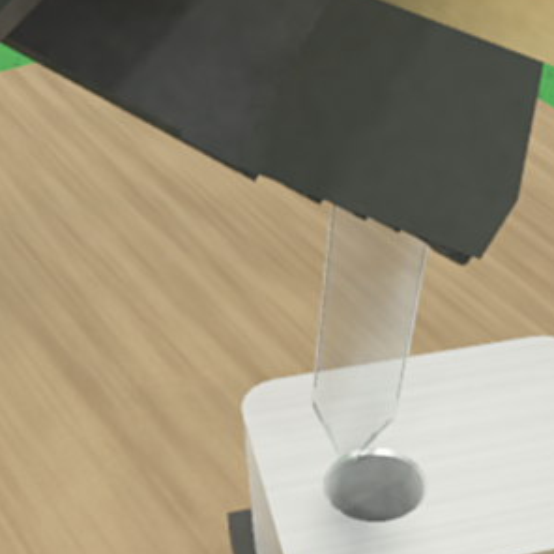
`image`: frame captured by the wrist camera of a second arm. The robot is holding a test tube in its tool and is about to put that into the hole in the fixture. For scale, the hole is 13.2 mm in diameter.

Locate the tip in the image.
[347, 454]

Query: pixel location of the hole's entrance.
[375, 484]

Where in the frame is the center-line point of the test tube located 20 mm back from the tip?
[363, 345]

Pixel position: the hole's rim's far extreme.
[374, 450]

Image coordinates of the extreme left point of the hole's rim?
[326, 484]

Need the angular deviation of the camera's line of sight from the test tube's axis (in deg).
42.1

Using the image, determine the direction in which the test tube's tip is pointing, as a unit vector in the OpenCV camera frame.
[-0.11, 0.64, 0.76]

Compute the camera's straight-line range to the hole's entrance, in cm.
15.4 cm

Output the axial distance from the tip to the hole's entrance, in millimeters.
2

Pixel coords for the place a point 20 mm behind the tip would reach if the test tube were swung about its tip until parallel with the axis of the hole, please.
[346, 336]

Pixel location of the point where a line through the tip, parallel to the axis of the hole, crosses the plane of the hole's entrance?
[347, 462]

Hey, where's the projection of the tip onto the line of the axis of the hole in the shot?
[375, 476]

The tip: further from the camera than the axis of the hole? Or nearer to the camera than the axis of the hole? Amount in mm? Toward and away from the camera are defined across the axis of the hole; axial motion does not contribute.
4 mm further

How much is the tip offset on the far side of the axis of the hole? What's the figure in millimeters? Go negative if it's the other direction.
4

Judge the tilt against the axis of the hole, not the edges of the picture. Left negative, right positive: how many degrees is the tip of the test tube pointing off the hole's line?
-5.9°

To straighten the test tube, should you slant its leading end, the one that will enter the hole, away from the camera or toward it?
toward

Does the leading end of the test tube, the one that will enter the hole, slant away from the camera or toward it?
away
